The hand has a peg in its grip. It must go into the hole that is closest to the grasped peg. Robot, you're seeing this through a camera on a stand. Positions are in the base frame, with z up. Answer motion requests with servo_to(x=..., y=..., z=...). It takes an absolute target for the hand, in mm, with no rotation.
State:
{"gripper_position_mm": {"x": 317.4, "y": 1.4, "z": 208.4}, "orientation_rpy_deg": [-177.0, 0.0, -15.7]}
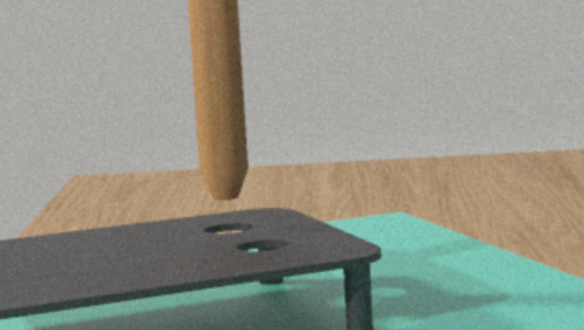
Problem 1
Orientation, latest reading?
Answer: [-177.0, 0.0, -15.7]
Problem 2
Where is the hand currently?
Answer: {"x": 317.4, "y": 1.4, "z": 208.4}
